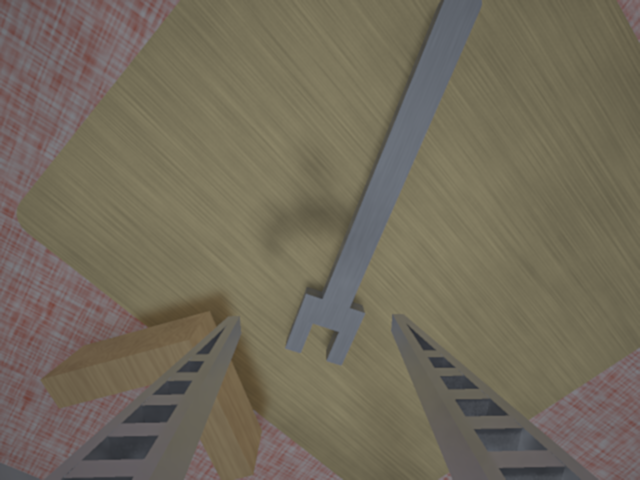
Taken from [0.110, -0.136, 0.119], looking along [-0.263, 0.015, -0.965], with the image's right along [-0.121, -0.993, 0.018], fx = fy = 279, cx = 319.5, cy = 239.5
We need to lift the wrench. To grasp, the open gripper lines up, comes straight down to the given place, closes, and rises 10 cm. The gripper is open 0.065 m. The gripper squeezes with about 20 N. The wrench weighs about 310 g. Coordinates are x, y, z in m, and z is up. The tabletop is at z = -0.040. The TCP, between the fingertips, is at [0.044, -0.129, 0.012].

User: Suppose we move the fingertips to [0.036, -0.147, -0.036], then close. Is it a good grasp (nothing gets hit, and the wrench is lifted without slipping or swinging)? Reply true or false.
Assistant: false

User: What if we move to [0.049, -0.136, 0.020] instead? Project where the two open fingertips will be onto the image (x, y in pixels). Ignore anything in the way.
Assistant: [250, 323] and [413, 320]

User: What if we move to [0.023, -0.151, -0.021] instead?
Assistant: [302, 319] and [417, 317]
